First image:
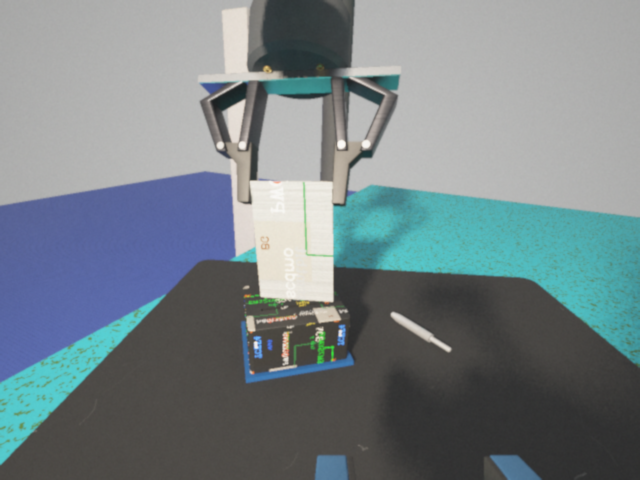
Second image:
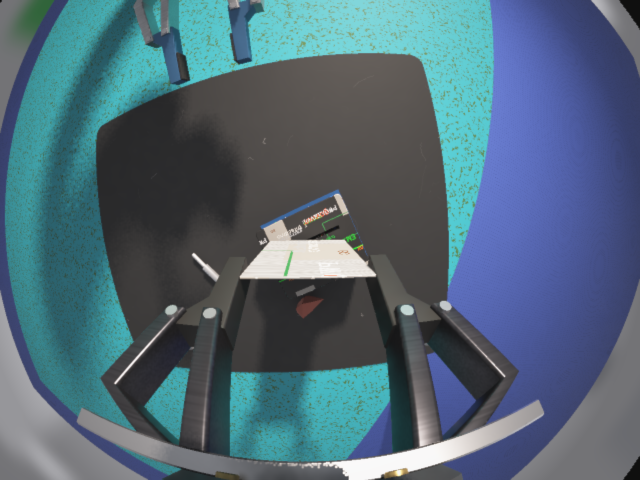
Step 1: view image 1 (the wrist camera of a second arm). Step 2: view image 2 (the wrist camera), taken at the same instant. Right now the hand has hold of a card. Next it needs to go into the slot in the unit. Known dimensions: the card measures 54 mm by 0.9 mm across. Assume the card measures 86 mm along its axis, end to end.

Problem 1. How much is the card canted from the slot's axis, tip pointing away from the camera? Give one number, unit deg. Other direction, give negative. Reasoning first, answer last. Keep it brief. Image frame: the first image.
If it were straight, the card would be seen about 59° from end-on
It's seen about 59° from end-on
Its rear end leans 59 - 59 = 0°
=> 0
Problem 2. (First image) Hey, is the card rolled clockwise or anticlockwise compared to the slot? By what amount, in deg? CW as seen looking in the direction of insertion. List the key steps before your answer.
Across its tip, its midline runs from (262, 297) to (331, 301)
Matched to the slot, that would run from (261, 304) to (330, 294)
So it's rolled about 24° clockwise
=> clockwise, 24°
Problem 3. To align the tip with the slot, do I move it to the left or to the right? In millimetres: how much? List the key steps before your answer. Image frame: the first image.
Tip at (296, 299), slot at (299, 305)
Gap along the axis ≈ 6.2 mm
Pushed straight in, it lands at (296, 306)
Its miss has a component of 2.8 px to the left
Scale that way ≈ 1.36 px/mm
Offset = 2.8 / 1.36 = 2.1 mm
=> right, 2.1 mm
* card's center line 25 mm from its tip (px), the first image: (294, 268)
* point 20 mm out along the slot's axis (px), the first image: (299, 281)
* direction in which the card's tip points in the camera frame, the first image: [0.02, 0.94, 0.35]
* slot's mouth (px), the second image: (305, 241)
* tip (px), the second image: (307, 241)
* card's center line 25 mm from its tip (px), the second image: (307, 247)
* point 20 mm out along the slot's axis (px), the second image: (303, 247)
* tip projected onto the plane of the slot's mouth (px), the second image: (307, 239)
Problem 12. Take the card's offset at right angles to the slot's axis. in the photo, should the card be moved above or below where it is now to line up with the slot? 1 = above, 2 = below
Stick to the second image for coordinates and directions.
2
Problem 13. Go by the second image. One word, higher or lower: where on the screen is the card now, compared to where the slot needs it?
higher
